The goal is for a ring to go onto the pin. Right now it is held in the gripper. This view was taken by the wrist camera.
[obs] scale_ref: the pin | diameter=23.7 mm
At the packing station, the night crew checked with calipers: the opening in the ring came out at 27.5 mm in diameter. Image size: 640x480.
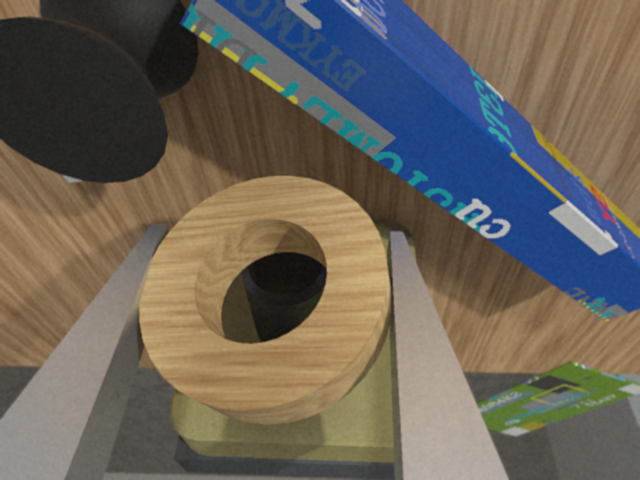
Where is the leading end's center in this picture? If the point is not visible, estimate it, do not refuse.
[279, 304]

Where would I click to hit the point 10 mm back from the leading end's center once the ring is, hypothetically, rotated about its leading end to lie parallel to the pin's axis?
[274, 279]

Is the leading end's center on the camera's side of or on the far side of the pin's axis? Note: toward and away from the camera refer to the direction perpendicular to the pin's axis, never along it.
Camera's side

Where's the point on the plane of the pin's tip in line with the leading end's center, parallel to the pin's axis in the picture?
[281, 321]

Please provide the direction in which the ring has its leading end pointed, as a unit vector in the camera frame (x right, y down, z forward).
[0.17, 0.52, 0.84]

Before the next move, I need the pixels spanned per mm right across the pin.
3.8

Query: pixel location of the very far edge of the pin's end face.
[280, 235]

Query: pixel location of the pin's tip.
[285, 263]

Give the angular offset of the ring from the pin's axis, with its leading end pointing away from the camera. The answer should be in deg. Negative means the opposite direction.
7

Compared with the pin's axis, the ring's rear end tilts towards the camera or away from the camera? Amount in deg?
Towards, 7 degrees

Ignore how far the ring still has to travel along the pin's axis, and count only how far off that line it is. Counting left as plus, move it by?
-3.1 mm

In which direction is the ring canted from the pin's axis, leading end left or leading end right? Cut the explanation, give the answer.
Right

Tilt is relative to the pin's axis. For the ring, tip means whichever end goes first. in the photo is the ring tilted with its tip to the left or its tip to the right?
right
